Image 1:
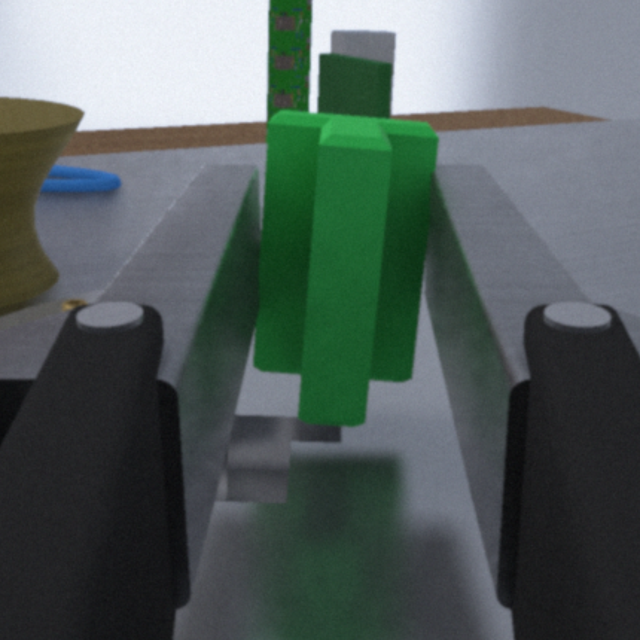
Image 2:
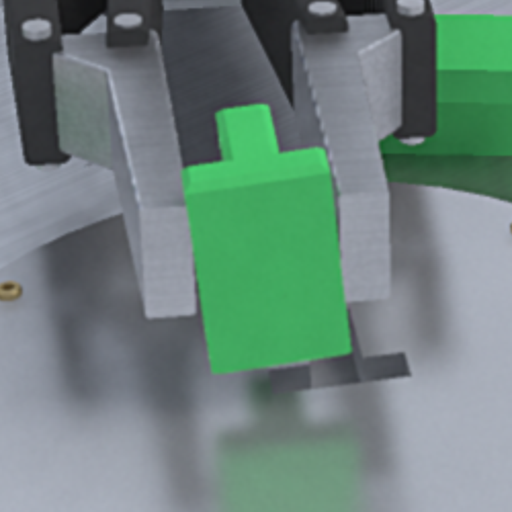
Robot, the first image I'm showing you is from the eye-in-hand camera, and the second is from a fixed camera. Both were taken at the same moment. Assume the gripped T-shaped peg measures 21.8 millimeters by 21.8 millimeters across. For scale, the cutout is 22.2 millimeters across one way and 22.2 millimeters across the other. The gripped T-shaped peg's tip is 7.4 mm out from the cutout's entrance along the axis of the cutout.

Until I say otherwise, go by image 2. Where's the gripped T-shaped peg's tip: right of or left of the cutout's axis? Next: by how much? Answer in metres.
Left, 0.0090 m
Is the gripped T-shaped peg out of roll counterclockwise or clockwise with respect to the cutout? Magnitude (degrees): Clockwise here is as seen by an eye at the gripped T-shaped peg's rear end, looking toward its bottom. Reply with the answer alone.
Clockwise, 0.7 deg
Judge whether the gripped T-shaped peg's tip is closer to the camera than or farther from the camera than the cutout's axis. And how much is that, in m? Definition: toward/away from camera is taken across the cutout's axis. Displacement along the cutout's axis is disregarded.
Closer, 0.0046 m
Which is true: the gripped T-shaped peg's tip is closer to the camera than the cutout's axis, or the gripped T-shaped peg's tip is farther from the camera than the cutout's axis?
Closer
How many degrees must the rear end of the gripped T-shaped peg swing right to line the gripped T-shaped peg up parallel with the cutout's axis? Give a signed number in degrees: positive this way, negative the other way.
2.3
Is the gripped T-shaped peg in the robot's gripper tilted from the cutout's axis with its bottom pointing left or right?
Right
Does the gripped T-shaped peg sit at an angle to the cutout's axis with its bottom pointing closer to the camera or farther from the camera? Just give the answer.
Farther
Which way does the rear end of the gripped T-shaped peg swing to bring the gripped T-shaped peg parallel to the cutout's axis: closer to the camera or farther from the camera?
Farther
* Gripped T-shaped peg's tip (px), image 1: (331, 393)
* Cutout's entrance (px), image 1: (257, 455)
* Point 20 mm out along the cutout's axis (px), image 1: (259, 311)
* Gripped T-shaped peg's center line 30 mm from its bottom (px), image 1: (351, 169)
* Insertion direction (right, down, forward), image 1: [-0.04, 0.96, 0.28]
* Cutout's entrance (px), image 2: (332, 347)
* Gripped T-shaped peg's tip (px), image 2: (274, 329)
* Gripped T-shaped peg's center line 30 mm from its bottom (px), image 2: (253, 170)
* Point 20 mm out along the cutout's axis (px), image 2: (325, 242)
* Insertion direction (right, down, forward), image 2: [0.01, 0.83, 0.56]
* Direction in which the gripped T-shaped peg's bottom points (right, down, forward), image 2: [0.05, 0.81, 0.59]
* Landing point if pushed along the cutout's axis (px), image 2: (277, 367)
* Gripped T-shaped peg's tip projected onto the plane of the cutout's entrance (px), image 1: (329, 442)
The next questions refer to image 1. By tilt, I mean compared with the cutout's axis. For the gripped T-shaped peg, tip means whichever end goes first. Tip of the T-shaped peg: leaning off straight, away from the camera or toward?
Toward
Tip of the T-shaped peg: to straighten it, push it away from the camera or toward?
Away
